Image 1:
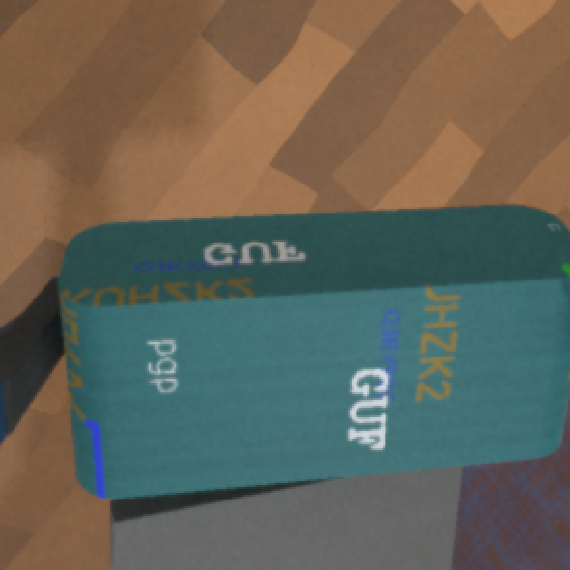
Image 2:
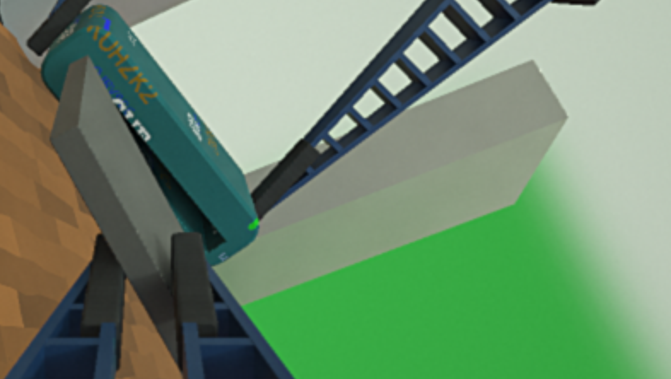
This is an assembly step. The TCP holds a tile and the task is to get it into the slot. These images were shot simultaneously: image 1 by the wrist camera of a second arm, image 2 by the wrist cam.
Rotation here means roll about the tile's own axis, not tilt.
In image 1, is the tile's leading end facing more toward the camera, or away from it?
Toward

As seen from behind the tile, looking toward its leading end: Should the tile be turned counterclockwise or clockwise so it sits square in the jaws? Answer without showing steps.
Clockwise

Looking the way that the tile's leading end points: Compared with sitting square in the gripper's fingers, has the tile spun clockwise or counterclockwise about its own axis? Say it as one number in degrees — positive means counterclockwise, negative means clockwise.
27
